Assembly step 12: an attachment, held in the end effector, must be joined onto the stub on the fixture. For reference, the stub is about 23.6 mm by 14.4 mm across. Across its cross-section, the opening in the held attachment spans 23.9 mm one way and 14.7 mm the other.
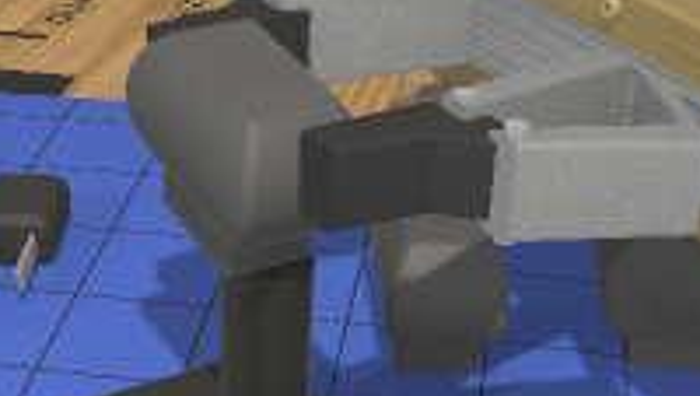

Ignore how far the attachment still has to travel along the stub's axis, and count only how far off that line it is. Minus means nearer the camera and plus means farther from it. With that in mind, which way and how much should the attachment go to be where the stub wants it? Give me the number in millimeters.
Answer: -5.1 mm
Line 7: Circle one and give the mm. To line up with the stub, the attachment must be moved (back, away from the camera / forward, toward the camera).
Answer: Forward, toward the camera, 5.1 mm
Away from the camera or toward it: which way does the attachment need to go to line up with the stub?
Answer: toward
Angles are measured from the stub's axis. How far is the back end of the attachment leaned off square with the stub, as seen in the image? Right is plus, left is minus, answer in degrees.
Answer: 5°
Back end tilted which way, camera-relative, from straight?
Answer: Toward the camera.
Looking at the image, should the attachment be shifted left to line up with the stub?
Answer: No
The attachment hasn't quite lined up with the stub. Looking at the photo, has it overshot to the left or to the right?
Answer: It has overshot to the left.
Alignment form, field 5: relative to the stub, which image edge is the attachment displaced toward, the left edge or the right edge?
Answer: Left edge
